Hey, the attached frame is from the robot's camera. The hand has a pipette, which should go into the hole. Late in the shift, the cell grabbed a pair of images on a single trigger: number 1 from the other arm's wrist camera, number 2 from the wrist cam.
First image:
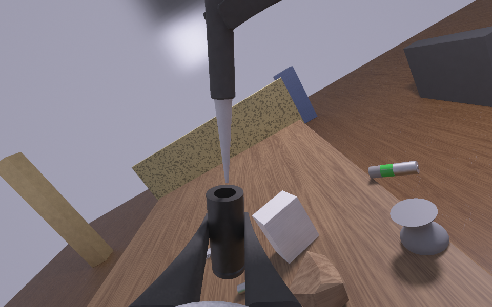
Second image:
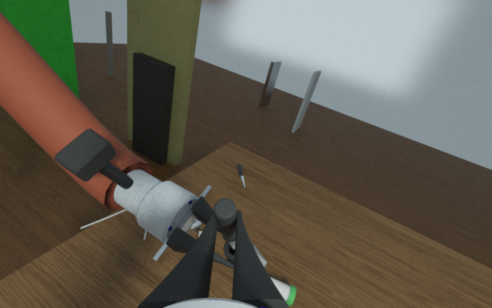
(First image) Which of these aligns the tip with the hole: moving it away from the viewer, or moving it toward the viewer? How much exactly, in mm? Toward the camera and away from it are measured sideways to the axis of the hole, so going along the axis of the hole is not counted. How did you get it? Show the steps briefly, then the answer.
The first image: tip at [227, 182], hole at [224, 192]
The second image: tip at [233, 248], hole at [234, 248]
Let g be the gap along the axis, d the offset away from the first image's camera, and s the offset to the right in the first image
s ≈ 1.5 mm
In the first image it looks 5.7 mm out along the axis: 0.89 g + 0.45 d = 5.7
In the second image it looks -0.9 mm across the axis (right is positive): 0.78 d - 0.63 s = -0.9
Solving: g = 6.4 mm, d = 0.1 mm
=> toward, 0.1 mm

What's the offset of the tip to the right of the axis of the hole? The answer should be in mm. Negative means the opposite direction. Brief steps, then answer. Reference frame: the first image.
Tip at [227, 182], hole at [224, 192]
Gap along the axis ≈ 6.3 mm
Pushed straight in, it lands at [227, 192]
Its miss has a component of 2.6 px to the right
Scale that way ≈ 1.71 px/mm
Offset = 2.6 / 1.71 = 1.5 mm
=> +1.5
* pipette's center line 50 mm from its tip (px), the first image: [223, 94]
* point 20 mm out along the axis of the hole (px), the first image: [223, 160]
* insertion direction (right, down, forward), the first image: [0.02, 0.95, 0.30]
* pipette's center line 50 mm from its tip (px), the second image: [230, 233]
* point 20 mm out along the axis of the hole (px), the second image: [233, 242]
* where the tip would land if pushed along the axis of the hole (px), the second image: [234, 249]

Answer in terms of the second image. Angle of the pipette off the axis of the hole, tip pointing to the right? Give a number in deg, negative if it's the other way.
0

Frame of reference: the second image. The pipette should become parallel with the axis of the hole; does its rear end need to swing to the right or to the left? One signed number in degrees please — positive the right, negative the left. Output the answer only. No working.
0
